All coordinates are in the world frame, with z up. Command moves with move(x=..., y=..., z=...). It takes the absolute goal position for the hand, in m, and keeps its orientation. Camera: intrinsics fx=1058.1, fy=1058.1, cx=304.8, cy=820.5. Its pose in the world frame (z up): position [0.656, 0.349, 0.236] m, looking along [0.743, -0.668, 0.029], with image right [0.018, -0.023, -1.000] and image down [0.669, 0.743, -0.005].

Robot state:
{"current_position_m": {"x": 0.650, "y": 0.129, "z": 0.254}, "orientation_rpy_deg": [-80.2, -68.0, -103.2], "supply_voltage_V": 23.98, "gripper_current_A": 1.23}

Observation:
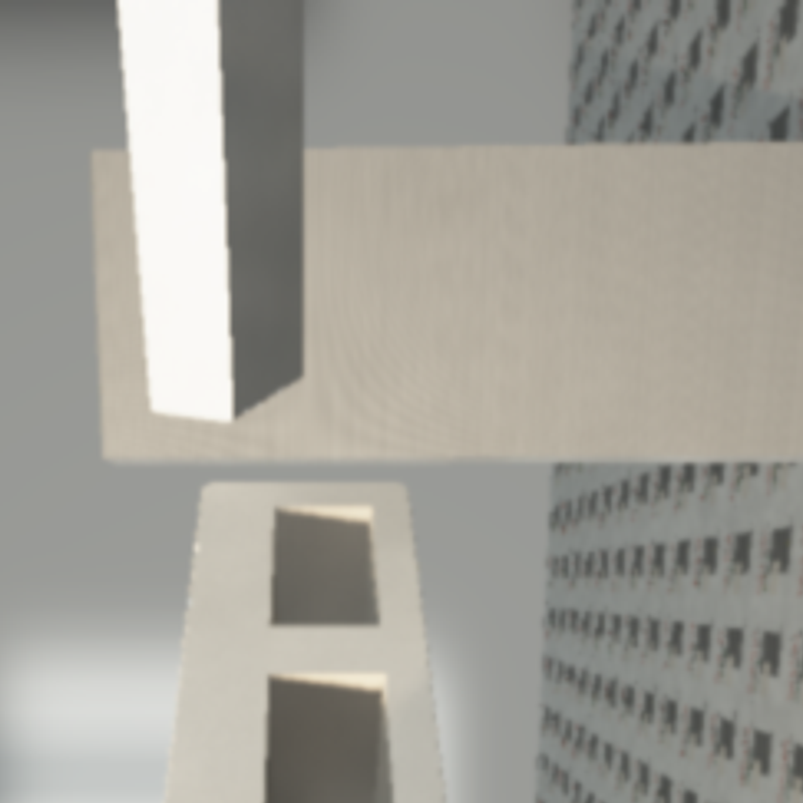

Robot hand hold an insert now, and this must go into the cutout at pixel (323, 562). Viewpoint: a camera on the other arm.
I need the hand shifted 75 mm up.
move(x=0.650, y=0.129, z=0.329)

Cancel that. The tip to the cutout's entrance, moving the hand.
move(x=0.654, y=0.178, z=0.236)
